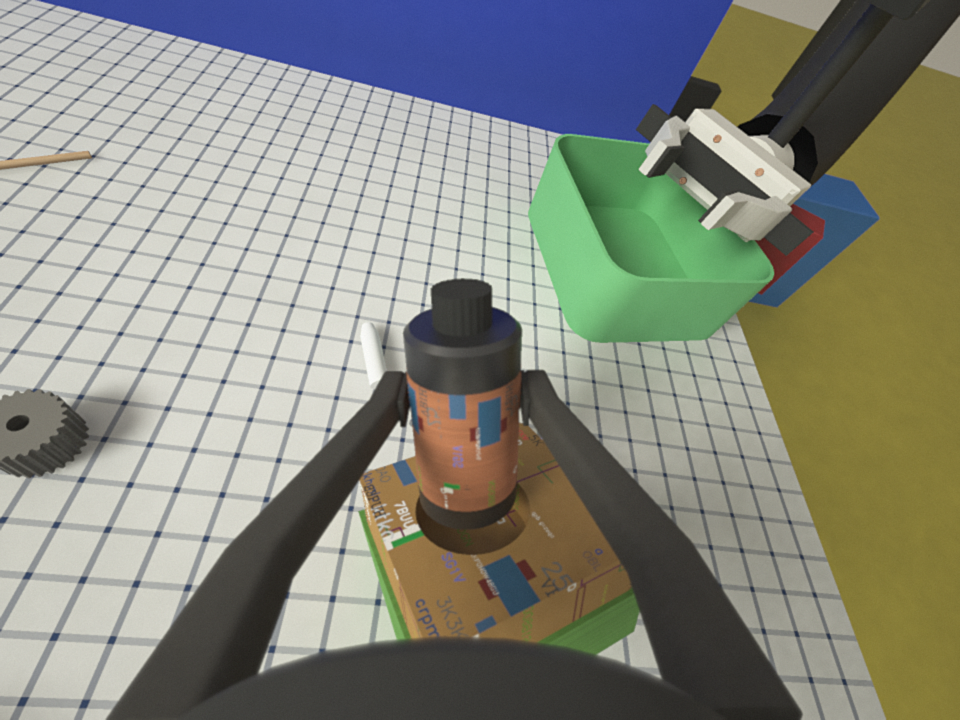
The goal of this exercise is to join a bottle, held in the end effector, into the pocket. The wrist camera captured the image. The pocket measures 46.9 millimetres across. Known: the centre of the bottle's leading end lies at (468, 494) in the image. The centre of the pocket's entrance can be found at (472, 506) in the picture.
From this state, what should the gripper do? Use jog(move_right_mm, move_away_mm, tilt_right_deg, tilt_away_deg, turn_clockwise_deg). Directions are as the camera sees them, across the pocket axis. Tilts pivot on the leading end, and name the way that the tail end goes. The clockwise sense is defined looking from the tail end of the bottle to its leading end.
jog(1.7, 0.0, 0, 0, 0)
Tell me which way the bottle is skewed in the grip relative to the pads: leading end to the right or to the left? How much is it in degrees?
Right, 1°
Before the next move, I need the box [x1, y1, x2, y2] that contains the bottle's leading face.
[425, 465, 511, 528]
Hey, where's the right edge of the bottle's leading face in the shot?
(511, 492)
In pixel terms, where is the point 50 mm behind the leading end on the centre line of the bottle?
(464, 389)
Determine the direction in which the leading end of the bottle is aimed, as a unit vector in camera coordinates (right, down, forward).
[0.01, 0.88, 0.48]
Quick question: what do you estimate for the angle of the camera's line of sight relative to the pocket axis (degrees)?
43°
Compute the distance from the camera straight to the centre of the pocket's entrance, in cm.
19.6 cm
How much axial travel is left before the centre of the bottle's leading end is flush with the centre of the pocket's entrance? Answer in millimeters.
6.6 mm
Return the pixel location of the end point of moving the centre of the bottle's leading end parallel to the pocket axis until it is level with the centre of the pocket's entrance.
(468, 506)
